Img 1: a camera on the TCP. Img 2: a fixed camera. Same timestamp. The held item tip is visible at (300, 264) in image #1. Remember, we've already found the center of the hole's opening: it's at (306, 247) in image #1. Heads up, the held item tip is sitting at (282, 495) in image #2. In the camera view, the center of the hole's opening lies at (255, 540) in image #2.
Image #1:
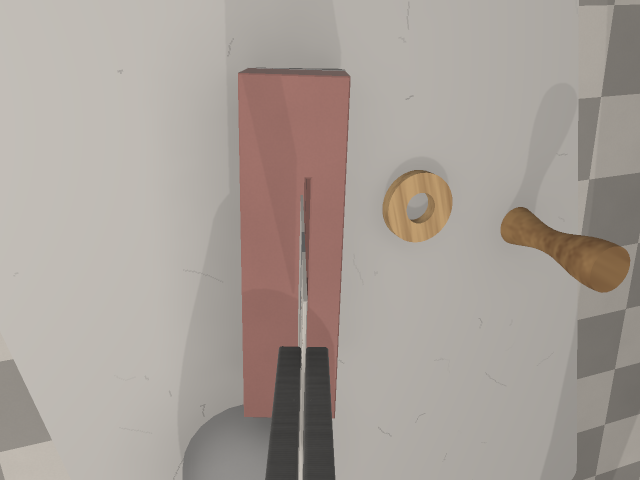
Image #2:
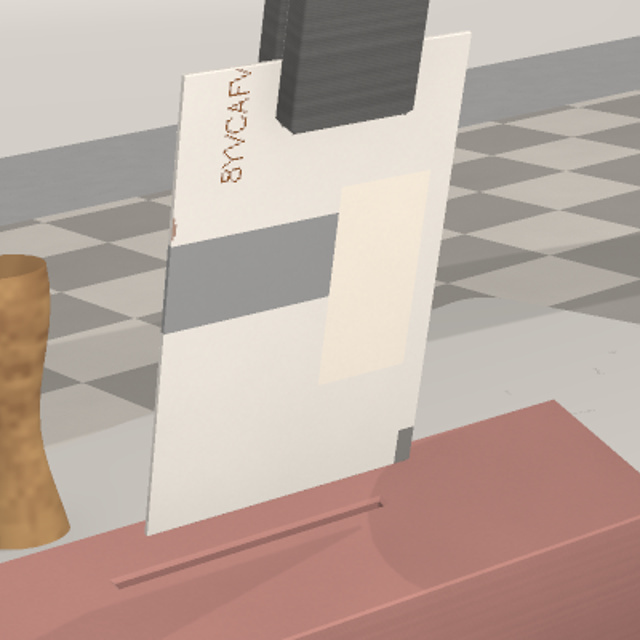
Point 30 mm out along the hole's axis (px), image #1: (306, 278)
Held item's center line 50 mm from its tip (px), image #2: (310, 249)
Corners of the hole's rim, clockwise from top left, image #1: (306, 180), (310, 180), (307, 309), (303, 309)
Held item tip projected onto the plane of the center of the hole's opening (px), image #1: (300, 254)
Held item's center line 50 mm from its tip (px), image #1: (301, 330)
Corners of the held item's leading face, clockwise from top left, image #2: (151, 532), (399, 459), (402, 461), (154, 535)
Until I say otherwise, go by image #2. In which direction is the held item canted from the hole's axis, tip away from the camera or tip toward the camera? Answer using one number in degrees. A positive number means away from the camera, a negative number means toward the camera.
-1
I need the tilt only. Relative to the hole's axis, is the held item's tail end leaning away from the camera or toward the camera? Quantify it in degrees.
Away, 1°
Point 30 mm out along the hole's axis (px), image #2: (272, 402)
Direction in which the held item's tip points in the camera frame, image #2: [-0.16, 0.87, 0.47]
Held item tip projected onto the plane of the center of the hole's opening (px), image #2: (276, 543)
